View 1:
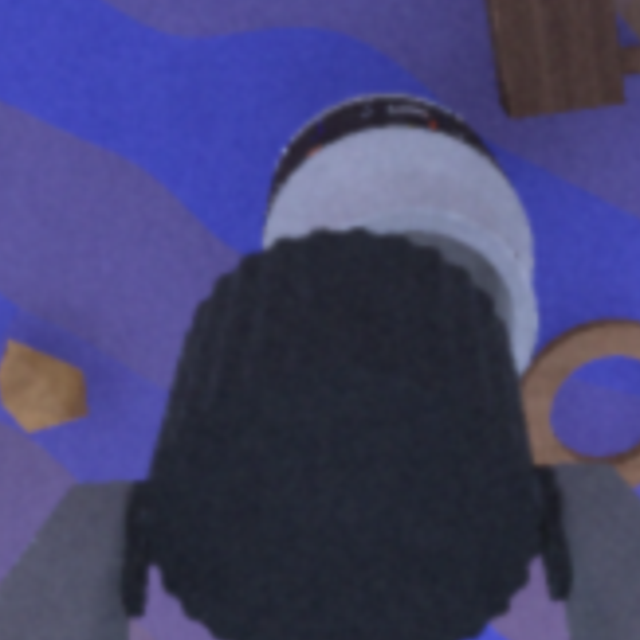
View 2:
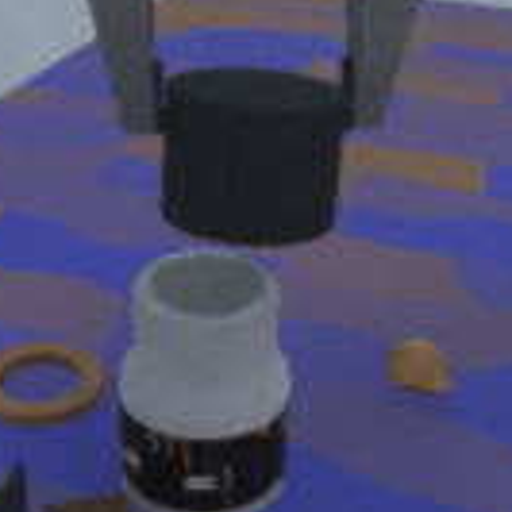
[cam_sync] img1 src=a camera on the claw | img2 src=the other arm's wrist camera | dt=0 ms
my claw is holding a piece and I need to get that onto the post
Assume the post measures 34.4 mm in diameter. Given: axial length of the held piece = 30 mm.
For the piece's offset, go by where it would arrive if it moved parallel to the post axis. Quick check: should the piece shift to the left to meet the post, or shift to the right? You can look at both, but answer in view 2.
It should shift to the left.
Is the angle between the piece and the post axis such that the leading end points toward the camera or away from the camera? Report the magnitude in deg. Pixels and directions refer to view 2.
7.0° toward
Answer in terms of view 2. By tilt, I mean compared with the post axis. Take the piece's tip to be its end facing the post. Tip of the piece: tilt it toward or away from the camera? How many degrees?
Away, 7.0°
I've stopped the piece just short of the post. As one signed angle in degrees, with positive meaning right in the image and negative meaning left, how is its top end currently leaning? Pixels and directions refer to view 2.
2.1°
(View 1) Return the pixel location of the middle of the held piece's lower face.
(347, 377)
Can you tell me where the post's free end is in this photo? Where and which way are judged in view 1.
(412, 329)
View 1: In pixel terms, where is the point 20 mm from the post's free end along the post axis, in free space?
(425, 395)
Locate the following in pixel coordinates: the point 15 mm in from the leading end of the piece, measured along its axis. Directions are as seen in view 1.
(344, 450)
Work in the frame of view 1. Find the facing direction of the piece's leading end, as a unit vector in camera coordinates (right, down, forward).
[0.07, -0.60, 0.80]
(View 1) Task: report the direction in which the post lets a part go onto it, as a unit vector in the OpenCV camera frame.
[0.03, -0.50, 0.87]
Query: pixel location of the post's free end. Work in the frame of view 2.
(206, 283)
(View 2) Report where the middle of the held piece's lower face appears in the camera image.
(248, 215)
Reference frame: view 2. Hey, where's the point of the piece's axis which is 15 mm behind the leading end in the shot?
(252, 152)
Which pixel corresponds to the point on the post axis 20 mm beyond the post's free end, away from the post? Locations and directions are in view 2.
(207, 207)
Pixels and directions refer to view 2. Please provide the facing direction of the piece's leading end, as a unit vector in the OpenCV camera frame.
[-0.08, 0.93, 0.36]
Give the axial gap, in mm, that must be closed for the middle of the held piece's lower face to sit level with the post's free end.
18.6 mm
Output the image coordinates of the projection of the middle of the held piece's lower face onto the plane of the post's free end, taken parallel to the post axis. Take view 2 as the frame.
(245, 285)
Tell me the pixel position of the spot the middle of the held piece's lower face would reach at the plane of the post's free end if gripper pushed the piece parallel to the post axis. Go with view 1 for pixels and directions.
(343, 318)
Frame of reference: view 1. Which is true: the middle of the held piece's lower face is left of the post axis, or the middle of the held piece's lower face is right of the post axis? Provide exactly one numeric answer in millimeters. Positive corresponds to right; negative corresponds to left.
-8.8
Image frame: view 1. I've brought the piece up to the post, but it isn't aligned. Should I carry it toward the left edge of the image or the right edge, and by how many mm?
The right edge, 8.8 mm
